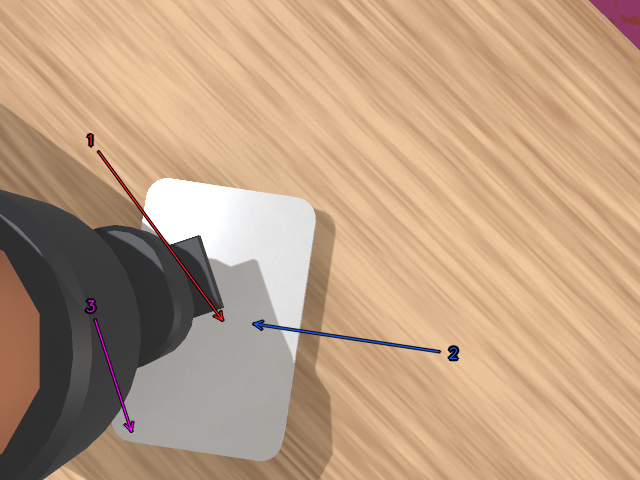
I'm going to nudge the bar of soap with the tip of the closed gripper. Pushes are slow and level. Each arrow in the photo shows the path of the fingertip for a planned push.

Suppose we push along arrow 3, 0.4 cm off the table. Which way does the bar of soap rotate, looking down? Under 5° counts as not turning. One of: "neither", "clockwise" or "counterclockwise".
counterclockwise
